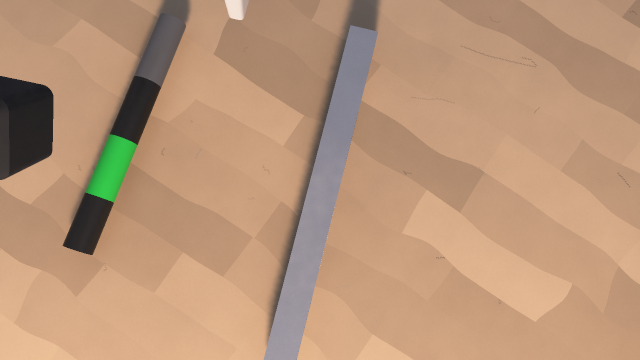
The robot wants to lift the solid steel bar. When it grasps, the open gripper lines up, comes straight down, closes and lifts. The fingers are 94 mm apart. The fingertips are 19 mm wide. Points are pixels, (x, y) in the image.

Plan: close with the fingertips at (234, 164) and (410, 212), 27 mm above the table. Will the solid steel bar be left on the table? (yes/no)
yes
